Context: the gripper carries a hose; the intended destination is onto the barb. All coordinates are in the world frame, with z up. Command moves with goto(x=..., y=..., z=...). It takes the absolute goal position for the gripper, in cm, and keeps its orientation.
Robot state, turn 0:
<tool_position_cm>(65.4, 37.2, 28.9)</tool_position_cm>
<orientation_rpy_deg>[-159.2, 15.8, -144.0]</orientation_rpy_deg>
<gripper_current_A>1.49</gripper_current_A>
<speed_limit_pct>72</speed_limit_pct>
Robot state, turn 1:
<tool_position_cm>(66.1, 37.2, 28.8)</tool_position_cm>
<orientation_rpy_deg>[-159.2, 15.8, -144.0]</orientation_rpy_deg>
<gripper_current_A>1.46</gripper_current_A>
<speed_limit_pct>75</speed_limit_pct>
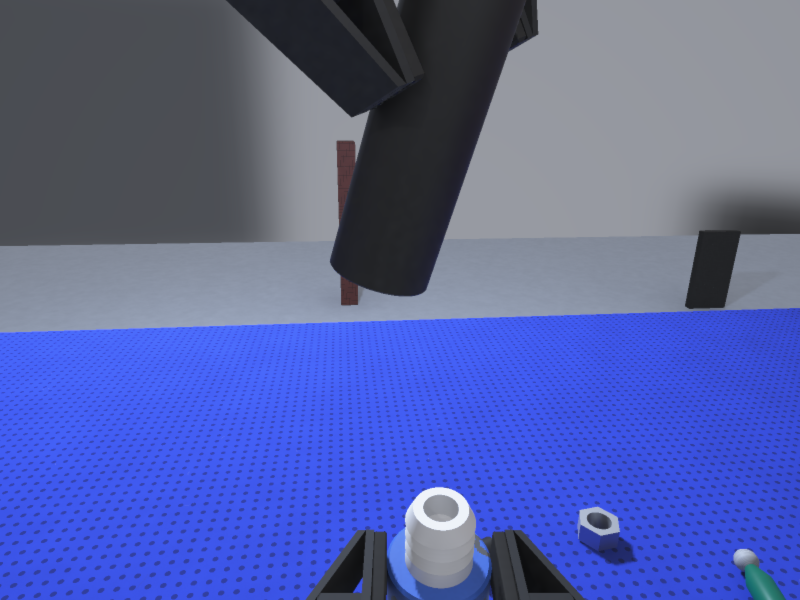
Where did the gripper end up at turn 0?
(65.4, 37.2, 28.9)
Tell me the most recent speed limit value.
75%
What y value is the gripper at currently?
37.2 cm
